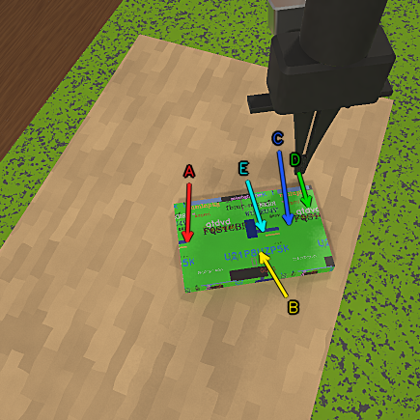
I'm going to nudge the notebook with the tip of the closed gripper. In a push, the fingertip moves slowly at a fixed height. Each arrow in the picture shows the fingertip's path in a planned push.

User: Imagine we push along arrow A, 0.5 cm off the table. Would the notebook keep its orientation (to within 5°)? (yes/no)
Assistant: no
